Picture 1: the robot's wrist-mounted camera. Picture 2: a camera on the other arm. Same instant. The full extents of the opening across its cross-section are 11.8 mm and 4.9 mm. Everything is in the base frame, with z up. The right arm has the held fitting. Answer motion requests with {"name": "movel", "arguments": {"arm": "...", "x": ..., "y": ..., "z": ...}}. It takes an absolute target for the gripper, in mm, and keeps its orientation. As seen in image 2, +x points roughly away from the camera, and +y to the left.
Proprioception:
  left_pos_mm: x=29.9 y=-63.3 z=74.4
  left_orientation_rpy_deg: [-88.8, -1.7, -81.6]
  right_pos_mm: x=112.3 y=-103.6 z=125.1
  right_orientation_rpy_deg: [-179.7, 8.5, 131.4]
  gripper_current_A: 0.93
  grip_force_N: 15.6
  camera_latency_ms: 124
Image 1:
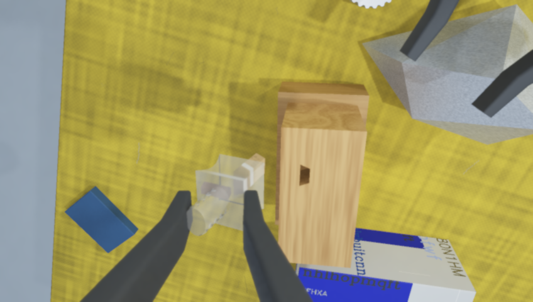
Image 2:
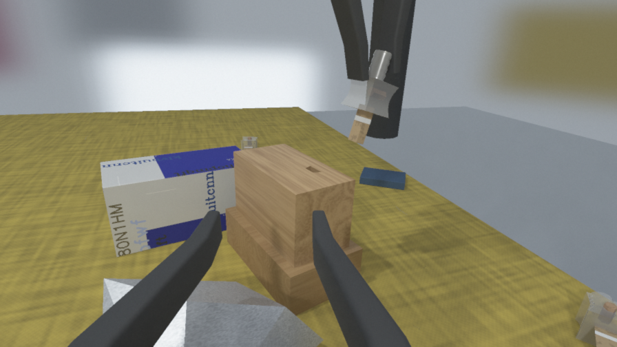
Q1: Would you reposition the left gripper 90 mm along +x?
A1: {"name": "movel", "arguments": {"arm": "left", "x": 119.9, "y": -63.3, "z": 74.4}}
